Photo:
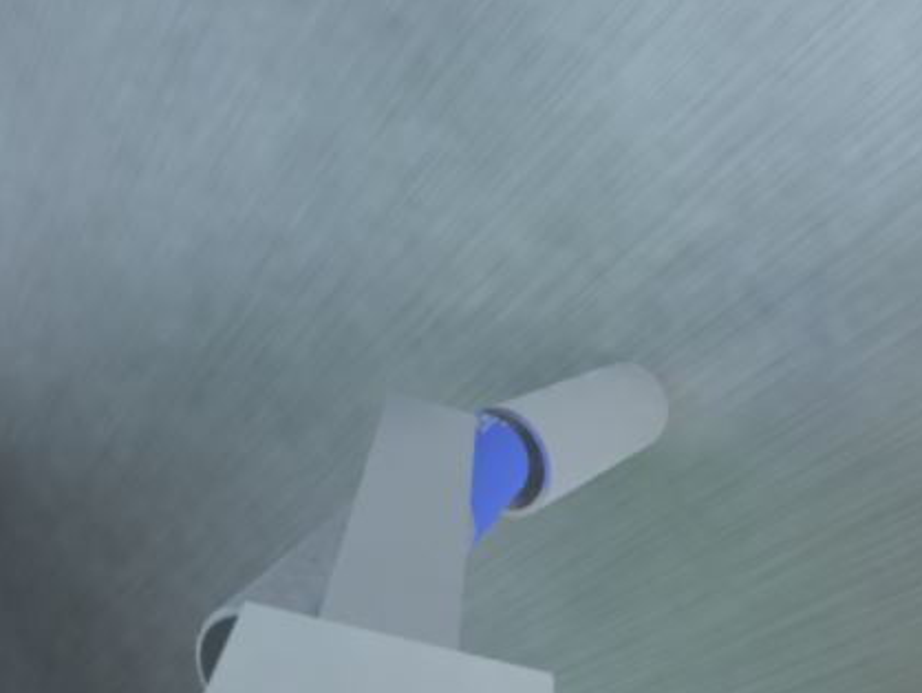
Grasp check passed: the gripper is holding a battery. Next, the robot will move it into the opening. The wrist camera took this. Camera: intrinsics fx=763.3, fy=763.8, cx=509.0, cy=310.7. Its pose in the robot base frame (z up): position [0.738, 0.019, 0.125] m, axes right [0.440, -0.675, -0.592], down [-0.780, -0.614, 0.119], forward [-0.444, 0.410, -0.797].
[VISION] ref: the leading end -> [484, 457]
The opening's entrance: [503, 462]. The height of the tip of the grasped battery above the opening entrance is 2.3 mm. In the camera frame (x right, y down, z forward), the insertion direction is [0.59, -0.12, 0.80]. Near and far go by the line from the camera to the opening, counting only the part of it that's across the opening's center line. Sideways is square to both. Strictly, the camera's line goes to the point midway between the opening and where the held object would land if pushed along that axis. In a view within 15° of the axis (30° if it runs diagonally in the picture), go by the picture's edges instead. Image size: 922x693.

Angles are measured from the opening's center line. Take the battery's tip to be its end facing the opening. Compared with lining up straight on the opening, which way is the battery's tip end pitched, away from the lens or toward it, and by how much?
Away from the lens, 9.6°
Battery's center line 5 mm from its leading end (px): [473, 468]
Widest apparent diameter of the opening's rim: 100 px
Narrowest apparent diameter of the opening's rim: 74 px
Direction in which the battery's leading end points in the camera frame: [0.38, -0.23, 0.90]
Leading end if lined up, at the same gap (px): [496, 465]
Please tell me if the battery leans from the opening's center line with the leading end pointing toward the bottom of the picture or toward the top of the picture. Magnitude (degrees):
Up, 11.5 degrees
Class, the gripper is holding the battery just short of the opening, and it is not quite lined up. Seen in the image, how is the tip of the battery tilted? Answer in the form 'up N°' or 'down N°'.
up 11.5°
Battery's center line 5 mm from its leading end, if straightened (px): [468, 464]
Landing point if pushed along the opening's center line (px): [492, 454]
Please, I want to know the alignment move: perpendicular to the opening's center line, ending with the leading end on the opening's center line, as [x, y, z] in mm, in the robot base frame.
[0.7, -2.9, 0.0]
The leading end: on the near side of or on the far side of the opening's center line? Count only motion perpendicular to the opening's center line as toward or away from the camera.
Far side
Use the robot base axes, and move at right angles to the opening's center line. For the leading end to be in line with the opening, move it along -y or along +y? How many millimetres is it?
-y, 2.9 mm
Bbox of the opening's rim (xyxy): [465, 414, 544, 510]
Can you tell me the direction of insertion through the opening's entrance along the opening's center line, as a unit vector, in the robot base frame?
[0.00, 0.00, -1.00]
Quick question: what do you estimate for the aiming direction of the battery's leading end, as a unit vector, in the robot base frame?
[-0.06, 0.25, -0.97]
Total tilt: 14.9 degrees
